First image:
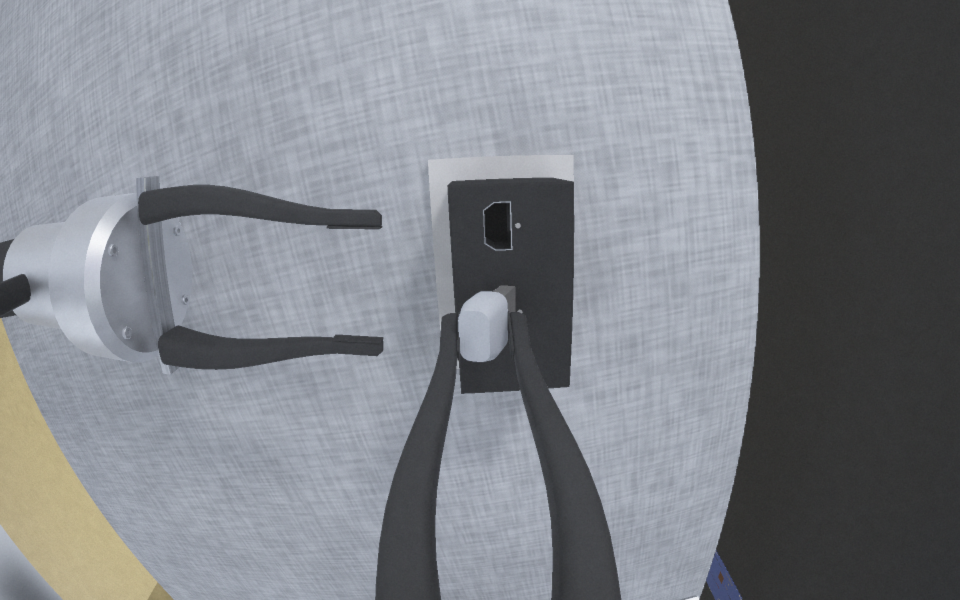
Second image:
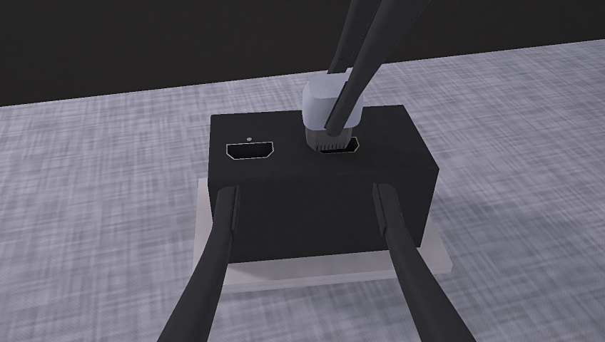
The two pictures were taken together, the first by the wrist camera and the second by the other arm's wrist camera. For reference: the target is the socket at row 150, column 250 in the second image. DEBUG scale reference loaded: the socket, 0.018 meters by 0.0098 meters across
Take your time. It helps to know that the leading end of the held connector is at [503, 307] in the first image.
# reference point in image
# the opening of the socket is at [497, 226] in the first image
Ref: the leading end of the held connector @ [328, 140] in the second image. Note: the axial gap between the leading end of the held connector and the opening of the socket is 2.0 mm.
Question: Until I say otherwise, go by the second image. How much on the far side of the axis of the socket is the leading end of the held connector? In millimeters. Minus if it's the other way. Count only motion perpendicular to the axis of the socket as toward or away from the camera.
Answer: 4.4
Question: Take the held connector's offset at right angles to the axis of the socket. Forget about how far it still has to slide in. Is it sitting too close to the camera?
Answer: No
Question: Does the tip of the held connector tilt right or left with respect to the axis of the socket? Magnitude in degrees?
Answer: Right, 0.6°
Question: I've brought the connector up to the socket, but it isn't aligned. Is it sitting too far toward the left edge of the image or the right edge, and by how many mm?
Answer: The right edge, 31.5 mm
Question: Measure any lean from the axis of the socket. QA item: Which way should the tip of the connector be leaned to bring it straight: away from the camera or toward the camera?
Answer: The tip should be leaned 21.1° toward the camera.
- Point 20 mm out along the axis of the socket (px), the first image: [501, 235]
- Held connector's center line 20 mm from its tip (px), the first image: [487, 323]
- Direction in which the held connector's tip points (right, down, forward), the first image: [0.34, -0.27, 0.90]
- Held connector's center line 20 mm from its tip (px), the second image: [331, 109]
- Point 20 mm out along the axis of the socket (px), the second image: [247, 107]
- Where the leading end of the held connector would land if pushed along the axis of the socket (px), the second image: [328, 144]
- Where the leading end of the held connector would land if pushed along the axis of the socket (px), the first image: [503, 305]
